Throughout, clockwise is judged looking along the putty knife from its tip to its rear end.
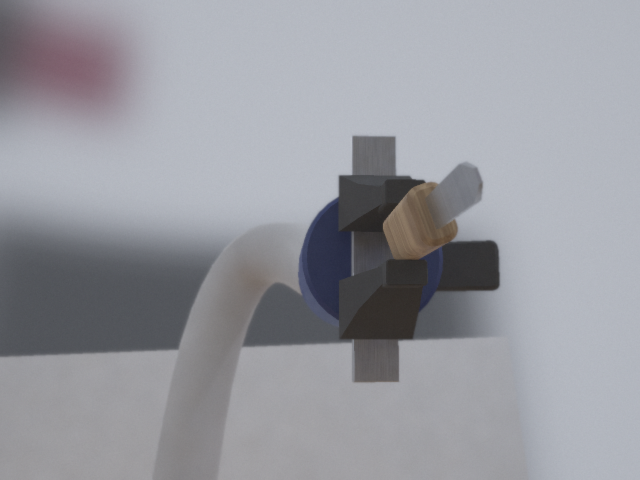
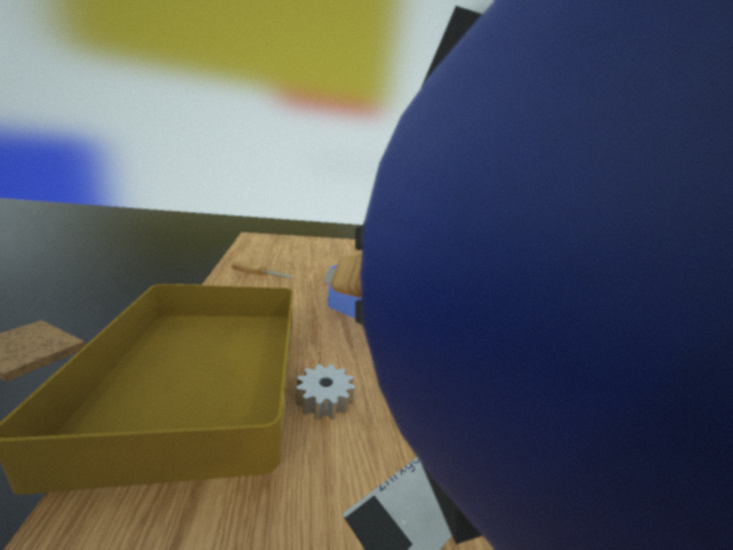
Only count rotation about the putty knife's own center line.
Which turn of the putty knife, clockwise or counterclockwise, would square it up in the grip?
Clockwise

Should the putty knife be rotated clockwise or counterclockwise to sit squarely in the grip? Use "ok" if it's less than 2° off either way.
Clockwise
